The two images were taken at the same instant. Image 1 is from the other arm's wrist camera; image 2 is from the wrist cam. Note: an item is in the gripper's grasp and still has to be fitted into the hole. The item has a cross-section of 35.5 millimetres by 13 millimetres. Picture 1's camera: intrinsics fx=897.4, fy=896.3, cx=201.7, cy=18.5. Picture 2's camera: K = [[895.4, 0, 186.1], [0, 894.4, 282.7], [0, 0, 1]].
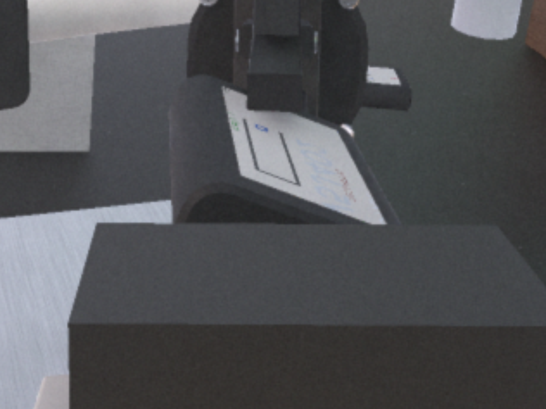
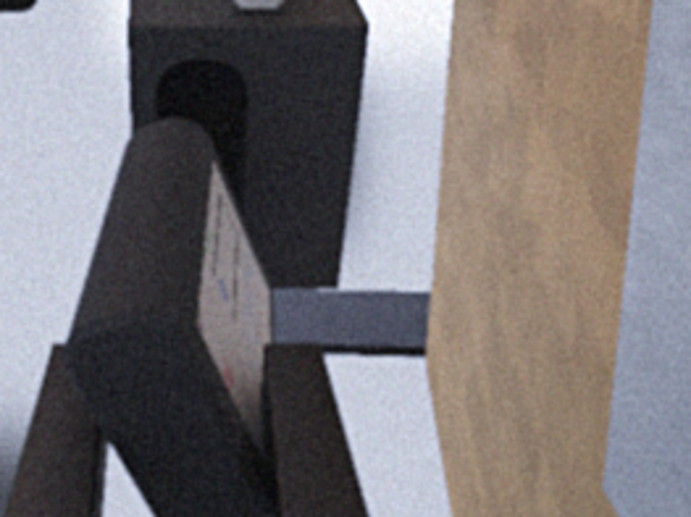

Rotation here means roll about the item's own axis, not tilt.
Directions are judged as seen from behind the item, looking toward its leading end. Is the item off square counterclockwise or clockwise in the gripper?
Counterclockwise

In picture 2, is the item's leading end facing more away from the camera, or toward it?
Away

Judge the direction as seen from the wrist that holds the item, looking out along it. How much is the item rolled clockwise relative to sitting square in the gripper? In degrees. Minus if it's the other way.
-22.2
